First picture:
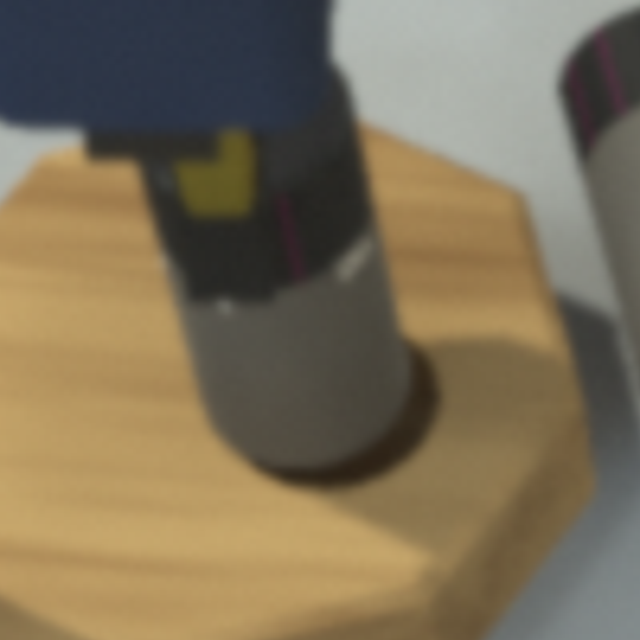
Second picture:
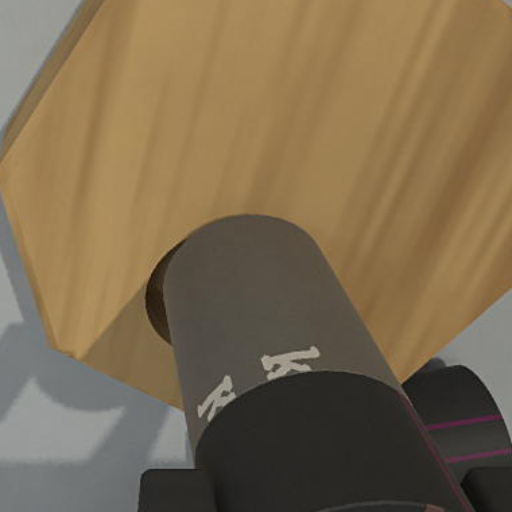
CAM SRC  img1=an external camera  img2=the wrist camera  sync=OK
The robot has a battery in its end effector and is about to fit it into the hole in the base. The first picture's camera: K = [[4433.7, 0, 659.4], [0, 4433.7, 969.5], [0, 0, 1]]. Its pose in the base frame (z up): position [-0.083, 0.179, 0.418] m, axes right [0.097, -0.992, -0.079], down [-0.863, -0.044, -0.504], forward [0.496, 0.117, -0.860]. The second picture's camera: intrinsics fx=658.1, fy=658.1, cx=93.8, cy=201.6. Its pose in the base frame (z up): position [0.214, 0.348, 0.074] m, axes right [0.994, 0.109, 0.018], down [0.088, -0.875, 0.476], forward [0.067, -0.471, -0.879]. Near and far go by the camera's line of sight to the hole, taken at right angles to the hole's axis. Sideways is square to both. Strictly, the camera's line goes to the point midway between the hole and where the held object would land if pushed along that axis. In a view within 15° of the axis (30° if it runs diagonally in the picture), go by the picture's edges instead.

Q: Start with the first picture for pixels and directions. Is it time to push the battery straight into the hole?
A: Not yet. Move the battery 0.003 m to the right and 0.003 m nearer to the camera. Then slide it straight in.
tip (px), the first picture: (305, 385)
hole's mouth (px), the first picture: (332, 403)
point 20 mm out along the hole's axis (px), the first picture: (308, 300)
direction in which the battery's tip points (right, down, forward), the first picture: [0.08, 0.50, 0.86]
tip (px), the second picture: (243, 283)
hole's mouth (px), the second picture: (226, 296)
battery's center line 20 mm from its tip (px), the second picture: (275, 371)
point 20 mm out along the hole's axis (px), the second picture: (254, 383)
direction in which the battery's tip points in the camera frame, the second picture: [-0.02, -0.48, 0.88]
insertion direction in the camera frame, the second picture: [-0.02, -0.48, 0.88]
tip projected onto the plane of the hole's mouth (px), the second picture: (242, 279)
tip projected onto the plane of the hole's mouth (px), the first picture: (306, 390)
